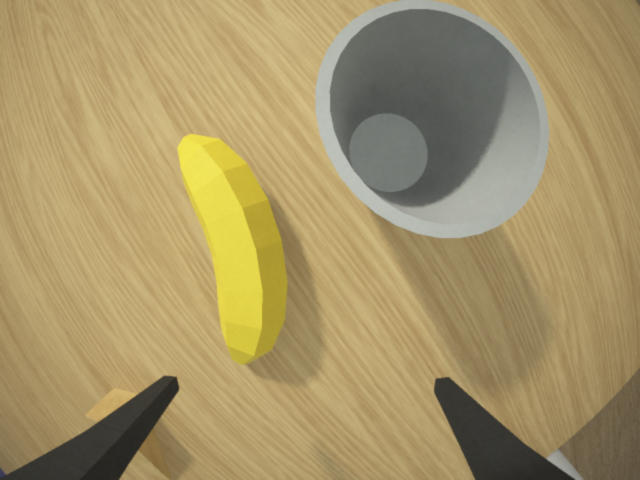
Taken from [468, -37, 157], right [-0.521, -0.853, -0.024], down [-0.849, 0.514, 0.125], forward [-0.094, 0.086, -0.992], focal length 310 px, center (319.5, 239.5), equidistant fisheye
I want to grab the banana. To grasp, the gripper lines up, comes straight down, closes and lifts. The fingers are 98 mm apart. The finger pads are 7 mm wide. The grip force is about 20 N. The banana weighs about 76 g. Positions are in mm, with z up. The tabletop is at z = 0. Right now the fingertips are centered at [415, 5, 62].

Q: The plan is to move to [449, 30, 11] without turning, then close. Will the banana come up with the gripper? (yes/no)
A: yes

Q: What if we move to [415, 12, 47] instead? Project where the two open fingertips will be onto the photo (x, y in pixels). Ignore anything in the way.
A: [182, 369] and [409, 373]
